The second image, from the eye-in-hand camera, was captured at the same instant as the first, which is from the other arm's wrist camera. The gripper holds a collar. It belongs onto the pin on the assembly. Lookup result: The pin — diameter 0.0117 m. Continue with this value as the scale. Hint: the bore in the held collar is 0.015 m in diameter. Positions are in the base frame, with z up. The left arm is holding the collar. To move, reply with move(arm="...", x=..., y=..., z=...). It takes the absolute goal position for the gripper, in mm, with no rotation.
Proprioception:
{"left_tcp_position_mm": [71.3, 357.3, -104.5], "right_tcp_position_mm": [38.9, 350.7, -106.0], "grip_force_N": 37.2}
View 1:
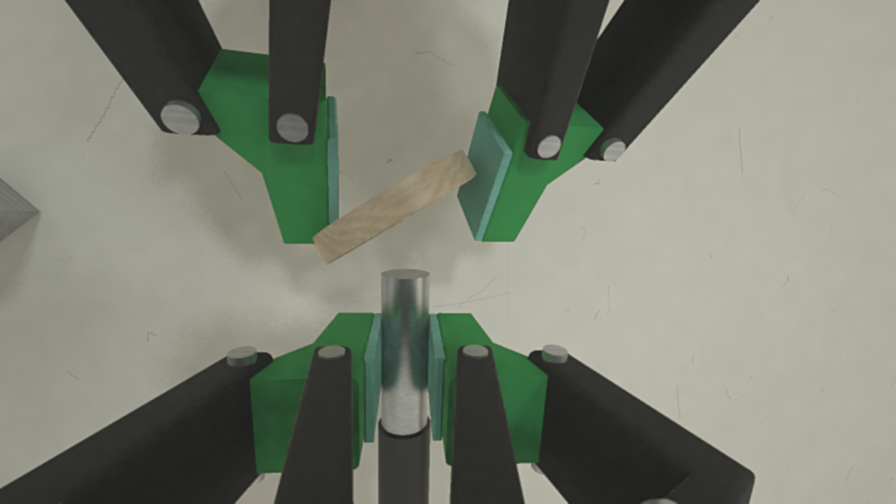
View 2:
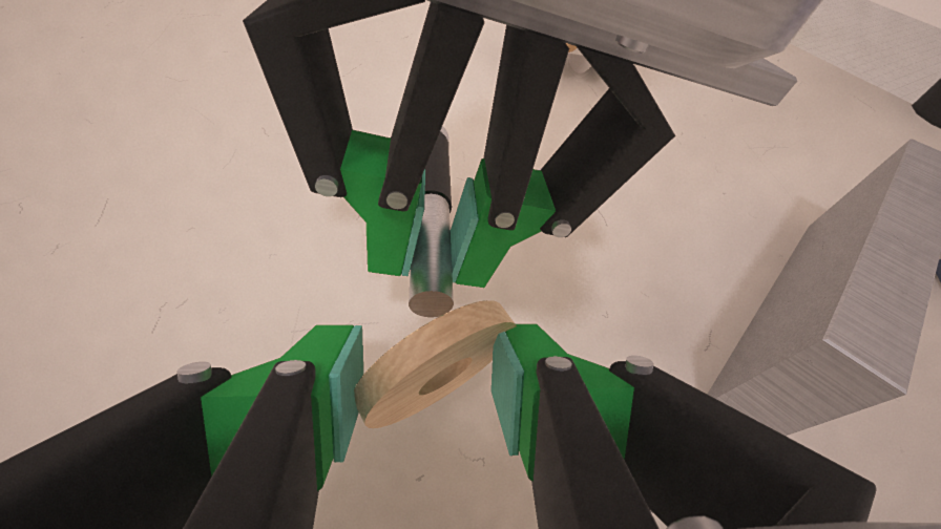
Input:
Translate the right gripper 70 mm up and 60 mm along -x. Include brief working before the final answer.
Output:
Now at [38.9, 350.7, -106.0]
Move by [-60.0, 0.0, 70.0]
x: 38.9 - 60.0 = -21.1
y: 350.7 + 0.0 = 350.7
z: -106.0 + 70.0 = -36.0
=> move(arm="right", x=-21.1, y=350.7, z=-36.0)
